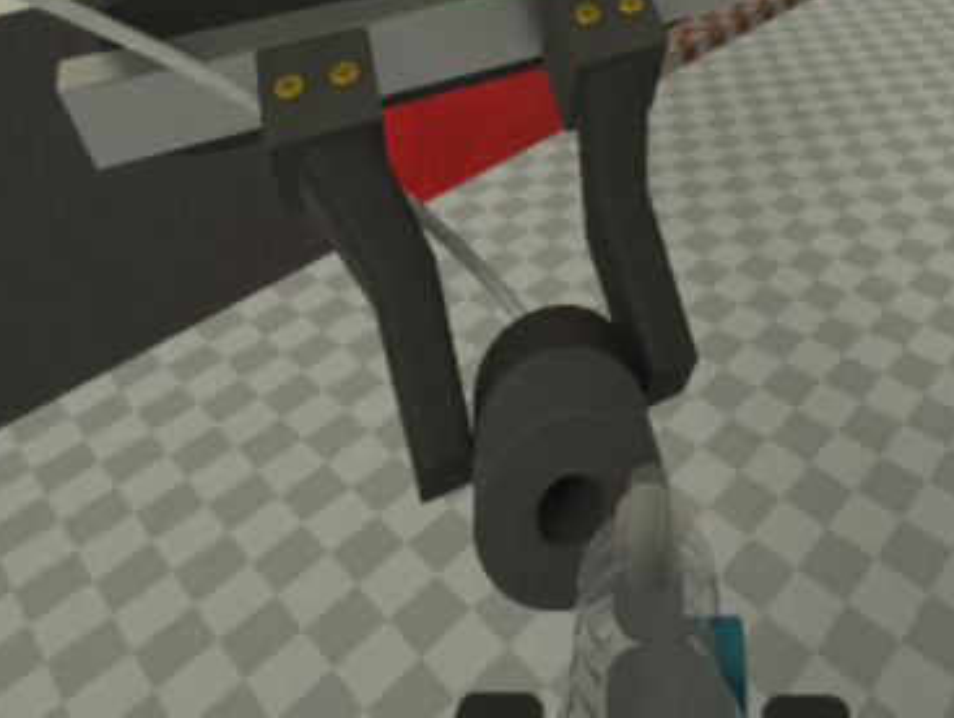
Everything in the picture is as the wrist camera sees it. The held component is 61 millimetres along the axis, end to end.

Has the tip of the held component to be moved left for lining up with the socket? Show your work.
Tip at [647, 509], socket at [572, 512]
Gap along the axis ≈ 1.4 mm
Pushed straight in, it lands at [645, 500]
Its miss has a component of 74.9 px right
Scale that way ≈ 8.89 px/mm
Offset = 74.9 / 8.89 = 8.4 mm
So: Yes

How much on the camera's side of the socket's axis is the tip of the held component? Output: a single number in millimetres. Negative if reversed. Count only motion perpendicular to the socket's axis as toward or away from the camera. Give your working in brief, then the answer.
Tip at [647, 509], socket at [572, 512]
Gap along the axis ≈ 1.4 mm
Pushed straight in, it lands at [645, 500]
Its miss has a component of 14.1 px away from the camera
Scale that way ≈ 8.52 px/mm
Offset = 14.1 / 8.52 = 1.7 mm
So: -1.7

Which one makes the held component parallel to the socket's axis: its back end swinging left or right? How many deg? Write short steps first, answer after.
Tip at [647, 509]
20 mm back along its center line: [648, 647]
If it were straight, that would be at [687, 668]
The difference has a component of 34.6 px left
At about 10.97 px/mm, that's 34.6 / 10.97 = 3.2 mm
Its back end leans asin(3.2 / 20) = 9° that way, so its tip points right
So: 9° right

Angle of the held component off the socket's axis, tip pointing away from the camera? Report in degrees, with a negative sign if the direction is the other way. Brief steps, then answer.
If it were straight, the held component would be seen about 38° from end-on
It's seen about 30° from end-on
Its back end leans 38 - 30 = 8° towards the camera, so its tip points away from the camera
So: 8
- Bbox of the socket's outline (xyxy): [536, 475, 608, 549]
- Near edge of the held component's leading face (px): [643, 482]
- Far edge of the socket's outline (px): [579, 547]
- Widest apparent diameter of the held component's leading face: 55 px
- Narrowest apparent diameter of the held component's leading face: 49 px
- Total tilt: 12°
